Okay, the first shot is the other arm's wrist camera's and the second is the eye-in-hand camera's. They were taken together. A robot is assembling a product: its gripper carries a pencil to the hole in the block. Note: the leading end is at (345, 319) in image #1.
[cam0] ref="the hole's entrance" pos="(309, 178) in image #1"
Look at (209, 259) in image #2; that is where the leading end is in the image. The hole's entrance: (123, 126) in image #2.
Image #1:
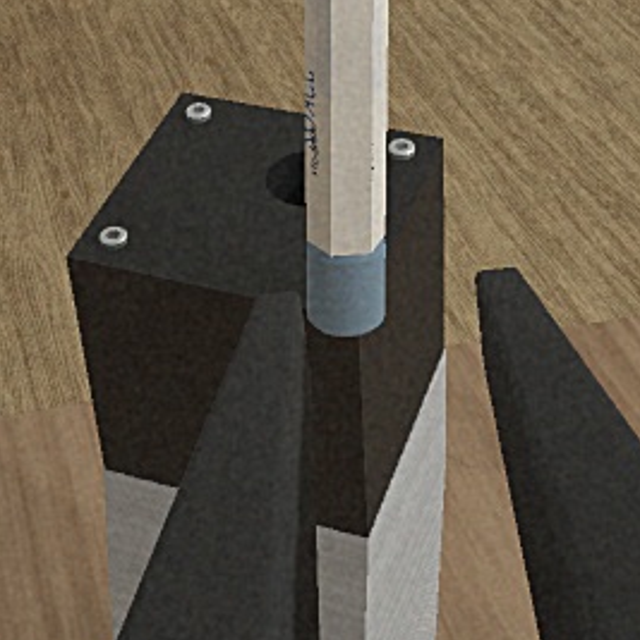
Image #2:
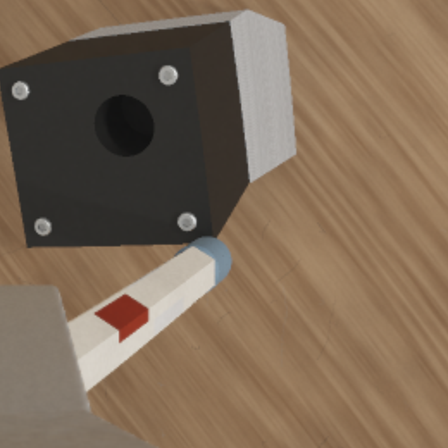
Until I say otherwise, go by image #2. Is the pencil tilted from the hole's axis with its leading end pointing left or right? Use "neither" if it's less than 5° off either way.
neither
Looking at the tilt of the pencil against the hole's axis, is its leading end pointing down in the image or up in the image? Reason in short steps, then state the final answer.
Leading end at (209, 259)
50 mm back along its center line: (135, 313)
If it were straight, that would be at (145, 363)
The difference has a component of 44.7 px up in the image
At about 5.09 px/mm, that's 44.7 / 5.09 = 8.8 mm
Its back end leans asin(8.8 / 50) = 10° that way, so its leading end points down in the image
So: down
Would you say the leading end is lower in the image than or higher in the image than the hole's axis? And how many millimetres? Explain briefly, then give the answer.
Leading end at (209, 259), hole at (123, 126)
Gap along the axis ≈ 2.7 mm
Pushed straight in, it lands at (211, 255)
Its miss has a component of 115.4 px down in the image
Scale that way ≈ 4.24 px/mm
Offset = 115.4 / 4.24 = 27.2 mm
So: 27.2 mm lower
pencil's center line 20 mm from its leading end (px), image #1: (345, 194)
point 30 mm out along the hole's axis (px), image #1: (299, 21)
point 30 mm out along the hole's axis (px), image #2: (77, 161)
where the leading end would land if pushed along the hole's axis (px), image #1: (346, 333)
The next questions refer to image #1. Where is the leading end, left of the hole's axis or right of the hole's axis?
right
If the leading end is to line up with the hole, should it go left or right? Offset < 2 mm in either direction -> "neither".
left
